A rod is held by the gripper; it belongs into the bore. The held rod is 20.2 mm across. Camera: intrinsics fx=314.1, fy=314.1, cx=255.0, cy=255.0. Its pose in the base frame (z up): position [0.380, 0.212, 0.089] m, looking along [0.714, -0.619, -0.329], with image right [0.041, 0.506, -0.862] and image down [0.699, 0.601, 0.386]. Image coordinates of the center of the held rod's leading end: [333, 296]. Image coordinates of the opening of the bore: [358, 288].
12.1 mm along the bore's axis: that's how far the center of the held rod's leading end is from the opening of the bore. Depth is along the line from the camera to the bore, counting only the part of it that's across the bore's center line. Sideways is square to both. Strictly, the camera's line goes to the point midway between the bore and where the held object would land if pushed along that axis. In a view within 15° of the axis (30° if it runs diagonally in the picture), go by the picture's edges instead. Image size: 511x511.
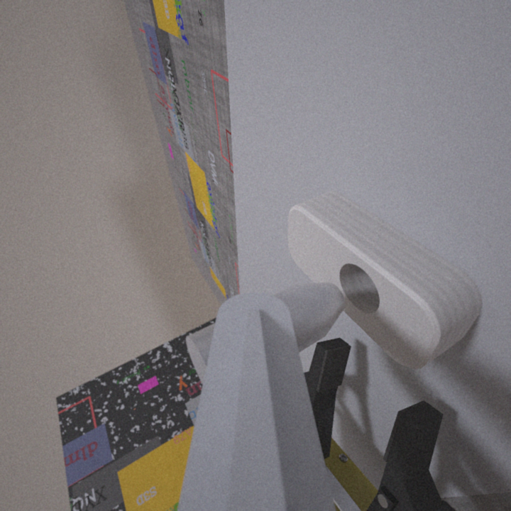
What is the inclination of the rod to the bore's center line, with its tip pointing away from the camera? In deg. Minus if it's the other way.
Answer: 7

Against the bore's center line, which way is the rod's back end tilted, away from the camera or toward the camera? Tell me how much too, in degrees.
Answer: 7 degrees toward

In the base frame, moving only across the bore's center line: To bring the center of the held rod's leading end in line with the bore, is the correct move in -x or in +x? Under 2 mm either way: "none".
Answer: +x

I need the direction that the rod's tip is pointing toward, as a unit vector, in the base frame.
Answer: [0.10, -0.05, -0.99]

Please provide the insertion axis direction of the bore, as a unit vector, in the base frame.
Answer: [0.00, 0.00, -1.00]

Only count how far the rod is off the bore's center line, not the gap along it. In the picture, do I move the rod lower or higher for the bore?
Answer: Move it lower in the picture.

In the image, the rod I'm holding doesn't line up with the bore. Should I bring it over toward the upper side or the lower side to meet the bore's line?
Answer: lower

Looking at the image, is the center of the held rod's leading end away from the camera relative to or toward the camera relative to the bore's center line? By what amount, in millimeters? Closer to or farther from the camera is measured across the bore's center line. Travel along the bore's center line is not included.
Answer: 2.2 mm toward

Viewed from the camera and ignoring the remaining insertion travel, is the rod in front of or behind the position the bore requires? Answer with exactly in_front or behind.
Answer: in_front

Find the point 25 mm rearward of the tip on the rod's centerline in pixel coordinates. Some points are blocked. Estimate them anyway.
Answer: [277, 327]

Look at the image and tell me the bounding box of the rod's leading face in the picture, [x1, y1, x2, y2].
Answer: [322, 282, 345, 311]

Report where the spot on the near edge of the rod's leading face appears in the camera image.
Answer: [341, 292]

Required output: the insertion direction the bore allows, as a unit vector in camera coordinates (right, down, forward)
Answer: [0.86, -0.39, 0.33]

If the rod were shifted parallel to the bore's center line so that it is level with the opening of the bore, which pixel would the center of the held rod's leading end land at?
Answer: [358, 282]

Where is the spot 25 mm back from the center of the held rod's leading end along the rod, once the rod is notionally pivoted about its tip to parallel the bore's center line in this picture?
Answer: [274, 329]

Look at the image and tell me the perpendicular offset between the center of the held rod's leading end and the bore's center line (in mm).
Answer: 2.8

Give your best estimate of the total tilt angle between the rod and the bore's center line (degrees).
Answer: 7
